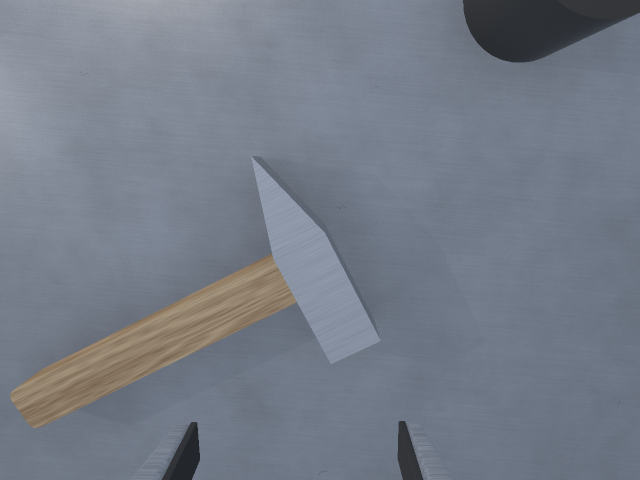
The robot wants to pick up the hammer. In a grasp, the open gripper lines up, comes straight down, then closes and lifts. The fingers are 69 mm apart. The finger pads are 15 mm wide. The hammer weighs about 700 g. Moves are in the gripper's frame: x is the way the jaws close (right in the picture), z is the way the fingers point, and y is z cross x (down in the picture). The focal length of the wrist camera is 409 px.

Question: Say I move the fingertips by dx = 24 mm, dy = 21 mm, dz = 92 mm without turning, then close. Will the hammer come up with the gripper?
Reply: No
